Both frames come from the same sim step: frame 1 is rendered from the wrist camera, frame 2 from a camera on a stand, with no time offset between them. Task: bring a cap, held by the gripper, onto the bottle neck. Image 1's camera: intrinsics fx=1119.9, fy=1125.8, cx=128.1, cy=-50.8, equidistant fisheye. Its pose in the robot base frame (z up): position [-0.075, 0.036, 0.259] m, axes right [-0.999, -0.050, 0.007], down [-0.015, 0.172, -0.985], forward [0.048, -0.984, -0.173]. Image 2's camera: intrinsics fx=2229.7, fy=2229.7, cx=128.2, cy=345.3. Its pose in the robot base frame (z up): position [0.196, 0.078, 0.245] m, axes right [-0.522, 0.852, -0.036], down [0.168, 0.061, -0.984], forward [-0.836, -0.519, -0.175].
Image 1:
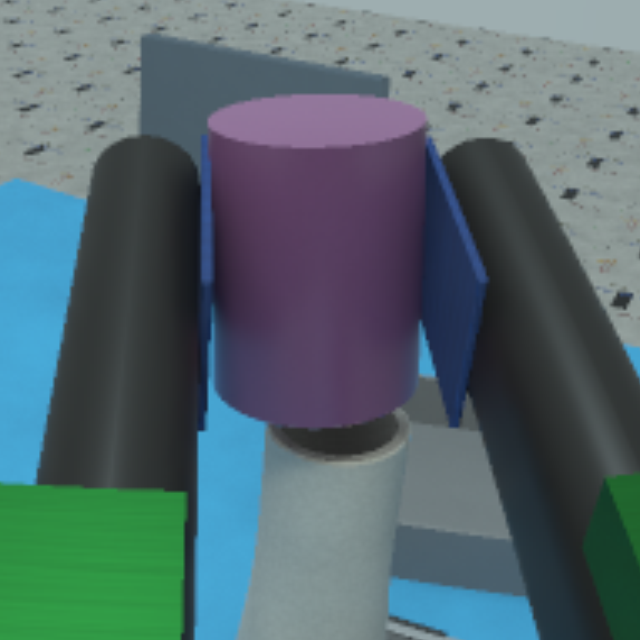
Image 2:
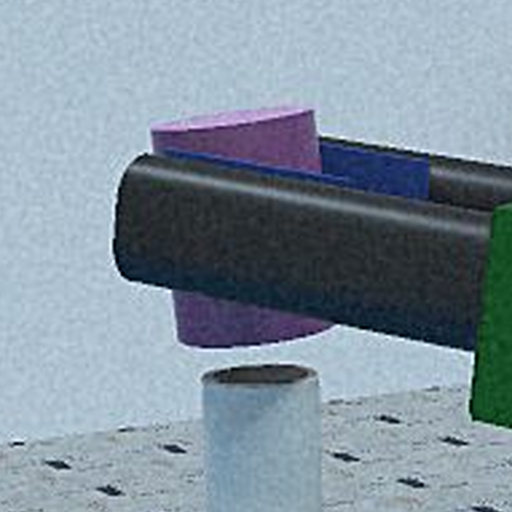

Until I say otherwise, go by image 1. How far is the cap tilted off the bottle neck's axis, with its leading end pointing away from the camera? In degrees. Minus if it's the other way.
-4

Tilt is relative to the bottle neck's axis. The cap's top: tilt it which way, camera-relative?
Toward the camera.

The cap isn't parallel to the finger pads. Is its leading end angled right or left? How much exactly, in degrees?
3° right

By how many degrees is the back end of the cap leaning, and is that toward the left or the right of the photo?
4°, toward the left.

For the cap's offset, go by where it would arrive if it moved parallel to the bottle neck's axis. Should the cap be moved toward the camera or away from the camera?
away from the camera

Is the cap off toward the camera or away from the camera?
toward the camera

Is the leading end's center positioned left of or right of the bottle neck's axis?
left

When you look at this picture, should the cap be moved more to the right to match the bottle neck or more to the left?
right
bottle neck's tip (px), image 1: [338, 422]
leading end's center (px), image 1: [315, 379]
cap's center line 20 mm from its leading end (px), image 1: [317, 221]
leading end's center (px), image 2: [258, 330]
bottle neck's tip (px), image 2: [260, 374]
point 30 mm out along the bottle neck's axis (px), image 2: [255, 176]
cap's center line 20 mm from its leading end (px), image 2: [241, 198]
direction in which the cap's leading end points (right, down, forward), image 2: [0.13, 0.98, 0.17]
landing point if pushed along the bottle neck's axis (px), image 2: [259, 379]
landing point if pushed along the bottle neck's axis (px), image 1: [311, 430]
